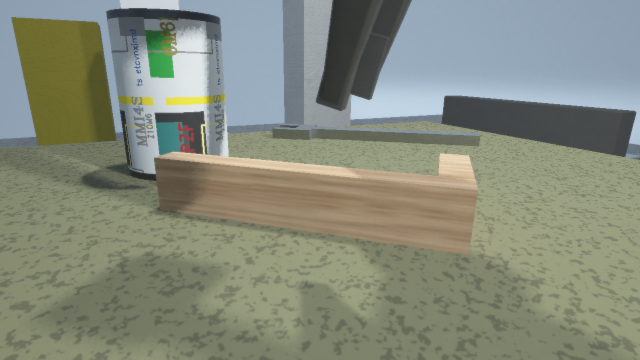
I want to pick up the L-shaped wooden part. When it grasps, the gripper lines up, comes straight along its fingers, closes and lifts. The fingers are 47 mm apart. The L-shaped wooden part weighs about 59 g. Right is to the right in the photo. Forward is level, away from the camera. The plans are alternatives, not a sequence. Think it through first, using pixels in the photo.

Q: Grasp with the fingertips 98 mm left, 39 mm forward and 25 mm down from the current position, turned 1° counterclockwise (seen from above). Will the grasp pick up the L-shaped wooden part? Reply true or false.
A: Open fingertips: [128, 147] and [188, 132]
Their height above the table: 38 mm
Way in: clear.
Between the pads: nothing. They close 8 mm short of it.
Answer: false

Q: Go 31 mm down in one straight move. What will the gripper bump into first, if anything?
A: Path of the gripper's tip: [347, 100] to [345, 170]
Height above the table: 63 mm to 32 mm
Nothing is in the way.
Answer: Nothing
